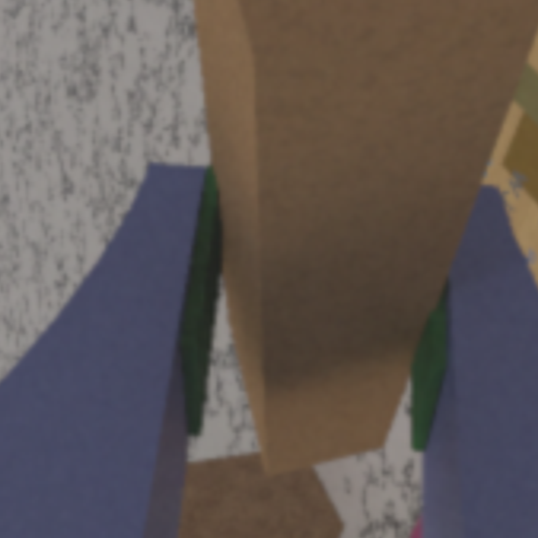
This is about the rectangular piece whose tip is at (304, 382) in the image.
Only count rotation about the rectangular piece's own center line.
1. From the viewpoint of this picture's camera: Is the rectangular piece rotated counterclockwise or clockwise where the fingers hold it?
counterclockwise
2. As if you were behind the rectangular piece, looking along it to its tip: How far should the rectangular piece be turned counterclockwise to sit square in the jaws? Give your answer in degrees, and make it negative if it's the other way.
-18
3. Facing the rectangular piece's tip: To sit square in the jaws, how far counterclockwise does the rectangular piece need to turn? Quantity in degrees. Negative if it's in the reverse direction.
+18
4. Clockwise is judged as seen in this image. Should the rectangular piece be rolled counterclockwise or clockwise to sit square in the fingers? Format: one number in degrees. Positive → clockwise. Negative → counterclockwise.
+18
